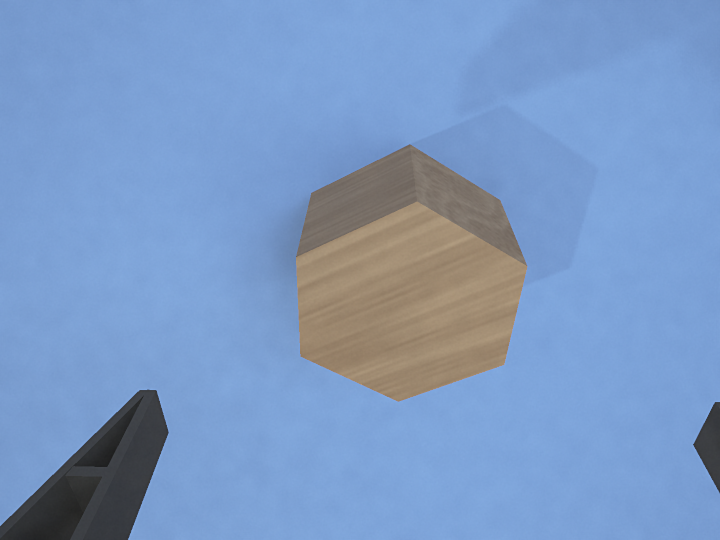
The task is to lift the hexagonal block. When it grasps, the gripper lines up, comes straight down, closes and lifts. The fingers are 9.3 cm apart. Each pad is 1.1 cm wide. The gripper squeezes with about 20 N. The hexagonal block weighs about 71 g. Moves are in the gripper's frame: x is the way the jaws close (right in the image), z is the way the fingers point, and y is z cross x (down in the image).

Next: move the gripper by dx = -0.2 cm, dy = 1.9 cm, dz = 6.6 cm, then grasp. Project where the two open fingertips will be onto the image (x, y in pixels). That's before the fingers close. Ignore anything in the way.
(244, 285) and (563, 290)

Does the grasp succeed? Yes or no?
Yes
